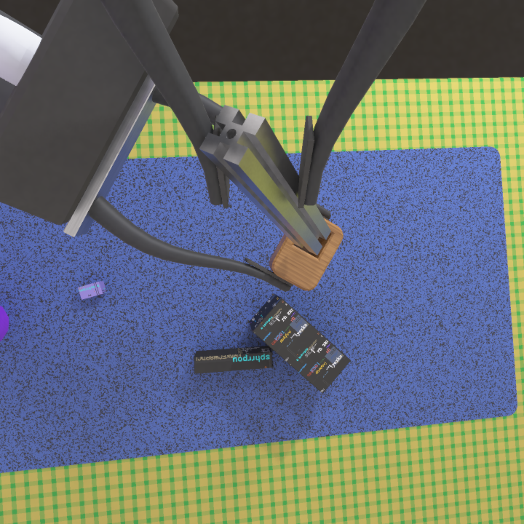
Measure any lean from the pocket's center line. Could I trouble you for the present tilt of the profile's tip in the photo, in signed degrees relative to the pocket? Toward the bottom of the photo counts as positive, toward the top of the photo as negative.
+17°

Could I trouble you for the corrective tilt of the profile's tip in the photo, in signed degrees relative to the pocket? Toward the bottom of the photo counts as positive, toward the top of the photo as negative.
-17°

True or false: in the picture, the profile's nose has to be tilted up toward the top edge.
True

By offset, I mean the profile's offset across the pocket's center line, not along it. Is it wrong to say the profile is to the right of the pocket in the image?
Yes

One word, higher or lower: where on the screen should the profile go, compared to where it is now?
lower

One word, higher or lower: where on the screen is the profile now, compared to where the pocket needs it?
higher

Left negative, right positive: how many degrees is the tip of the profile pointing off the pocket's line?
25°

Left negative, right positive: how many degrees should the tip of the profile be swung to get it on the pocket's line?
-25°

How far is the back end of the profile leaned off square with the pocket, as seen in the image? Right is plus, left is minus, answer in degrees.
-25°

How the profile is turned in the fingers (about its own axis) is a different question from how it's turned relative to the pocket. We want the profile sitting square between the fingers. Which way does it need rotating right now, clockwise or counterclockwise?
It needs rotating counterclockwise, by 31°.

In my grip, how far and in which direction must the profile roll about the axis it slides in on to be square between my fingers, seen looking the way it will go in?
31° counterclockwise

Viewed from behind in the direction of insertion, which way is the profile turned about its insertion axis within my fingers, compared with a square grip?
Clockwise
